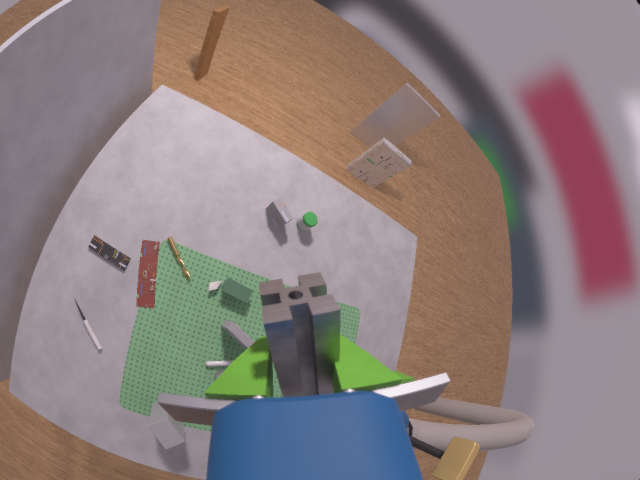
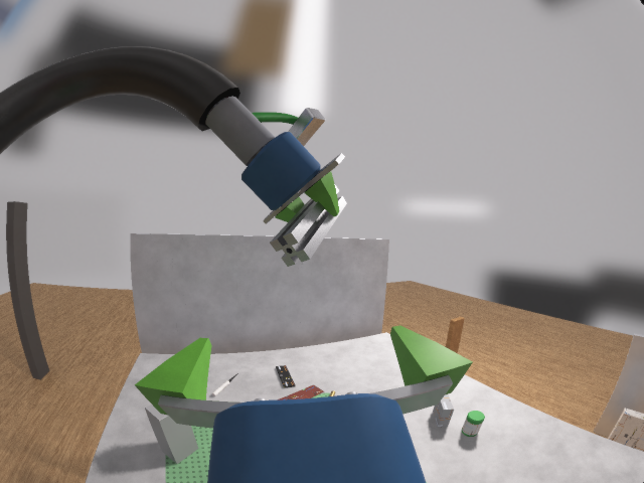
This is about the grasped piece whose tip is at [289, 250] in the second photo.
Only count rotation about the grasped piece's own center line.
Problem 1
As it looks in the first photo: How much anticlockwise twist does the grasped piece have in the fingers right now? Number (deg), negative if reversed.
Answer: 8

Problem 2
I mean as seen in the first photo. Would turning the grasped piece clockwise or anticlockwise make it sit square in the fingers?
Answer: Clockwise
